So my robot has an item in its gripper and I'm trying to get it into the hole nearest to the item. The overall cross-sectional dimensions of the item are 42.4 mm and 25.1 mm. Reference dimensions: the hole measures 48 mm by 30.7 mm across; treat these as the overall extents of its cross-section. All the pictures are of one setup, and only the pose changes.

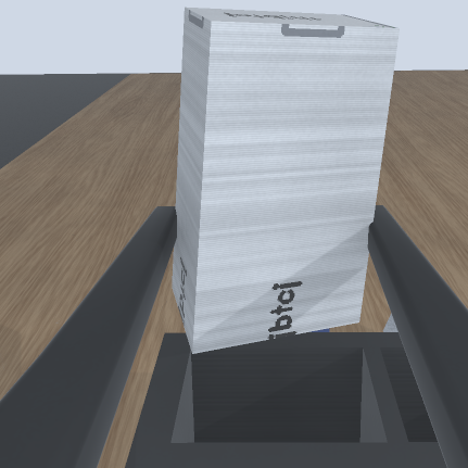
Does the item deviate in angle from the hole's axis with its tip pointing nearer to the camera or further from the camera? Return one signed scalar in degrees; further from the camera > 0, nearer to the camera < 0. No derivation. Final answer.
2
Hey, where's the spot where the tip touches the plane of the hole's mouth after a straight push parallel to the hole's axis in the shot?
(263, 368)
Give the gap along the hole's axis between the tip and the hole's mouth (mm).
18.8 mm

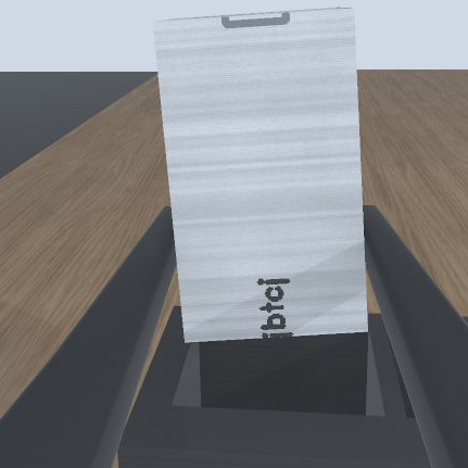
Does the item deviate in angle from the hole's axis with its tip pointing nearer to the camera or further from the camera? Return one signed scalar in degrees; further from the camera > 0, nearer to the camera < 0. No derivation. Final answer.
-2
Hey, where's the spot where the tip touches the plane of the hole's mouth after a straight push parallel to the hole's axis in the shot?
(275, 353)
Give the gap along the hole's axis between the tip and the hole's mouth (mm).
13.6 mm

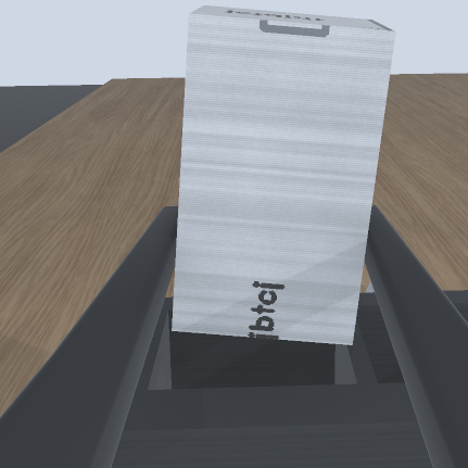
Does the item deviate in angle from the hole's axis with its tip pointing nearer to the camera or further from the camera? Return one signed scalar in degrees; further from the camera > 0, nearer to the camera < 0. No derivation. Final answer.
3
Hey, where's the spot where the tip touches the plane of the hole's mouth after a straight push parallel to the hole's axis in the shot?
(263, 339)
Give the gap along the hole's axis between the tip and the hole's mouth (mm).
10.0 mm

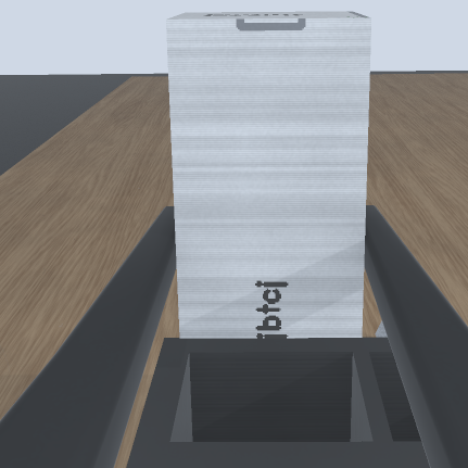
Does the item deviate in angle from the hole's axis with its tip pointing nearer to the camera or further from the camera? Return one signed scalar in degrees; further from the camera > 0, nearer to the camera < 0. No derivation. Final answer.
0
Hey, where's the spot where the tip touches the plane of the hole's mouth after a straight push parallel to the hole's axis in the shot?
(271, 392)
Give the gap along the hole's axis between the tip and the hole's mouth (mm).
25.4 mm

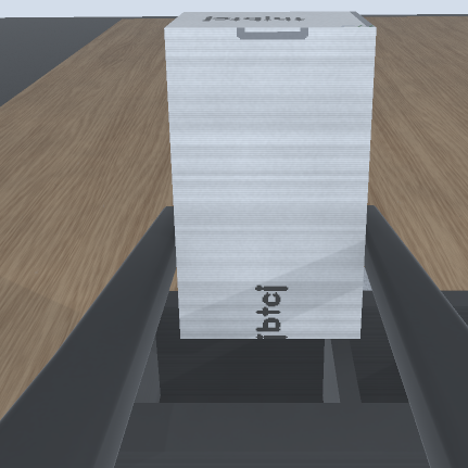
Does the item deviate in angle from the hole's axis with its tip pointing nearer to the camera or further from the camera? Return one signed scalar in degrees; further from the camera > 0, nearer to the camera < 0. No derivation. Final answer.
-2
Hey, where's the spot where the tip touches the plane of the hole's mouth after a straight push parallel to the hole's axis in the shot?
(270, 328)
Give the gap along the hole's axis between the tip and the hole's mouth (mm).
7.8 mm

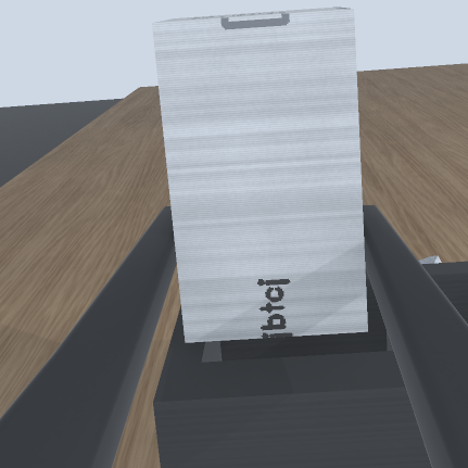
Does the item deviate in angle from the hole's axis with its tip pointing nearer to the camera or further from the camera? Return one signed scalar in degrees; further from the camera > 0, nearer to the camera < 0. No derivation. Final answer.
0
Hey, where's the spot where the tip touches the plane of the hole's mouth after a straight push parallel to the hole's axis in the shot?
(276, 316)
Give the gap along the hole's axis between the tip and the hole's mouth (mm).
2.9 mm

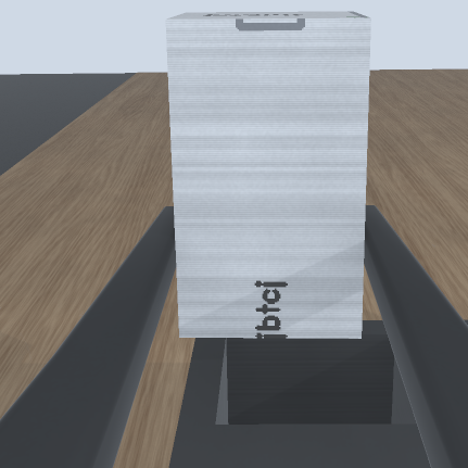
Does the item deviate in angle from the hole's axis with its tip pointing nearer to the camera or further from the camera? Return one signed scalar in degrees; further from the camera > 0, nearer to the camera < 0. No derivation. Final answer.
0
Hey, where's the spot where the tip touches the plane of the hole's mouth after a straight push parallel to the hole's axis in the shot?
(271, 364)
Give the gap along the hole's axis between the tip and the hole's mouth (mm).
17.2 mm

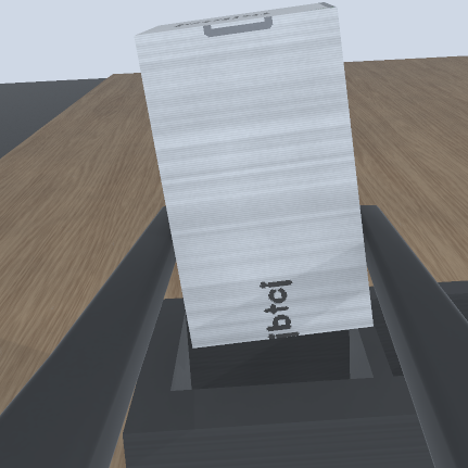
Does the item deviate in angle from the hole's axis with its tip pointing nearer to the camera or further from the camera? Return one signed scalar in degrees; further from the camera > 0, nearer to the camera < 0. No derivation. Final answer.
0
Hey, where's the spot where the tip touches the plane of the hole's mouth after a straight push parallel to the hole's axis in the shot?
(283, 346)
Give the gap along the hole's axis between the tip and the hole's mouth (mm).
11.9 mm
